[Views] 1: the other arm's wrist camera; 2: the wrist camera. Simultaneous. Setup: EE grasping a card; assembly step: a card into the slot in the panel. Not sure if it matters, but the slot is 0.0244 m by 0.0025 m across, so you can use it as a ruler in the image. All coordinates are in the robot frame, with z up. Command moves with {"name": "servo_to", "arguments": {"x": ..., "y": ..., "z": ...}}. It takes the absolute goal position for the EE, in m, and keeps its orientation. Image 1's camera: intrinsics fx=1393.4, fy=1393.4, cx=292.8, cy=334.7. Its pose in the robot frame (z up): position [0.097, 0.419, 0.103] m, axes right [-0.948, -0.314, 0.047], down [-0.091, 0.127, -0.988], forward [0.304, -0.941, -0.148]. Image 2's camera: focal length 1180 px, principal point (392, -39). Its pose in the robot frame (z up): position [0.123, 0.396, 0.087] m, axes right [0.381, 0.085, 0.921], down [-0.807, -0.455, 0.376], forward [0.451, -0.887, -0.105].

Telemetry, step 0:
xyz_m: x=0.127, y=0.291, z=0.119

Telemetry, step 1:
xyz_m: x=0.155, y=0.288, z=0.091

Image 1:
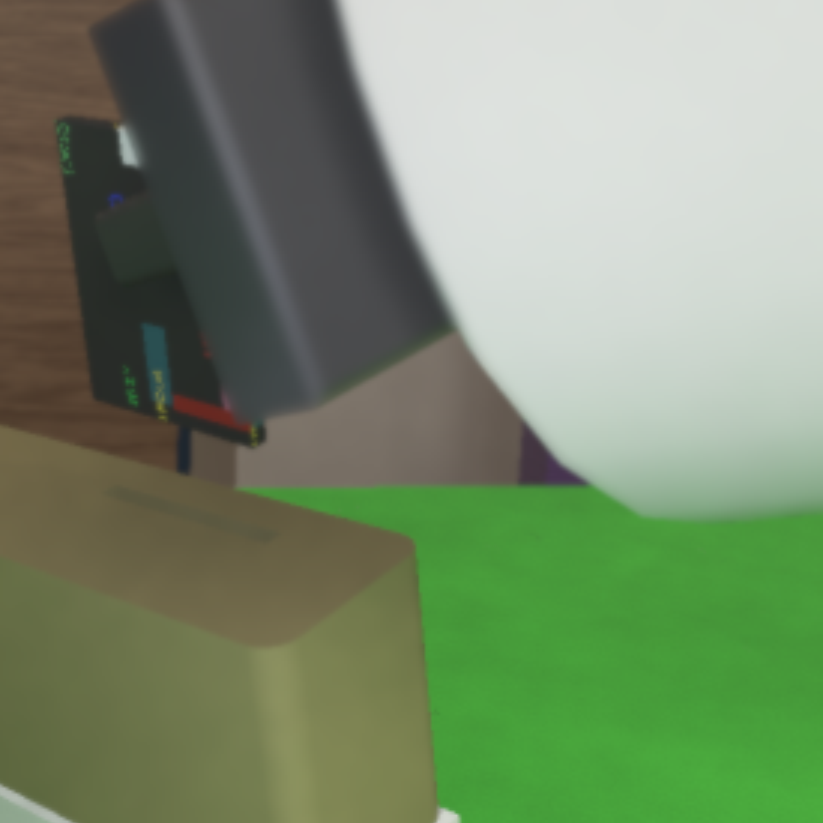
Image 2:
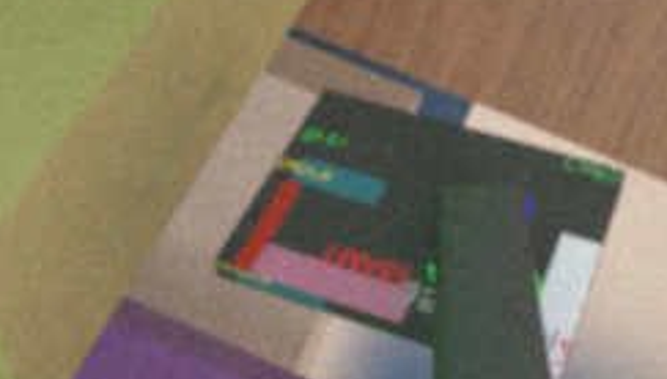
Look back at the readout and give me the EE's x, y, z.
x=0.155, y=0.288, z=0.091

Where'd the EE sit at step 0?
x=0.127, y=0.291, z=0.119
